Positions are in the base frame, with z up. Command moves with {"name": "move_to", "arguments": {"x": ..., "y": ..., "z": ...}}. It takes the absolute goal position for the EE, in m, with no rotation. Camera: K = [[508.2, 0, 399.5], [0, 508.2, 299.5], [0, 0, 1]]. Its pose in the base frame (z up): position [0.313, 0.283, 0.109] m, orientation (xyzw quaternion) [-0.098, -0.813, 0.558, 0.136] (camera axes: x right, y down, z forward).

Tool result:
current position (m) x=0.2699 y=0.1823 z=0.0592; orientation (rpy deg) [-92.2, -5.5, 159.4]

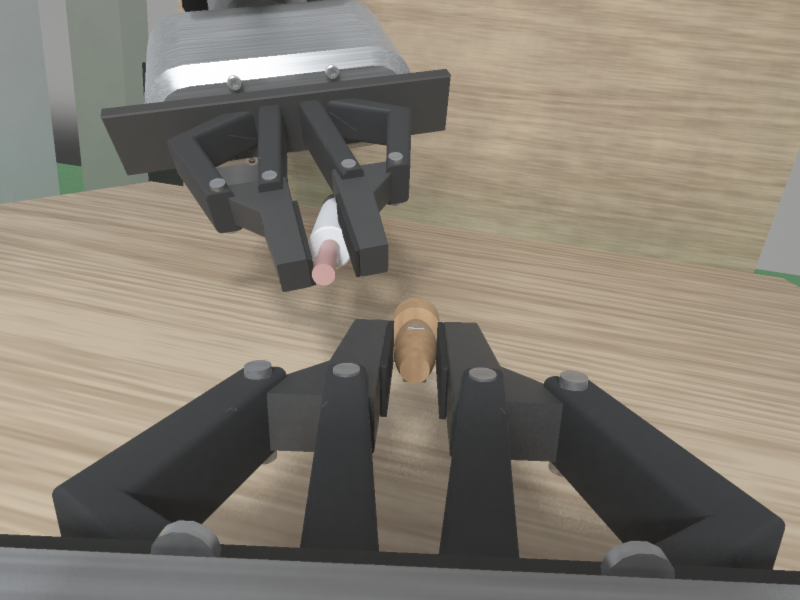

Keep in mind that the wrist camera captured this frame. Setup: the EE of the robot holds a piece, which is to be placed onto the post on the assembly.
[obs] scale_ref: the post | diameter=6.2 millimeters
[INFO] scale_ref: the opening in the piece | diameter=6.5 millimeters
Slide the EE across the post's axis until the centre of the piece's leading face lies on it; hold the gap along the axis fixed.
{"name": "move_to", "arguments": {"x": 0.2955, "y": 0.1760, "z": 0.0695}}
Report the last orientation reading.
[-92.2, -5.5, 159.4]
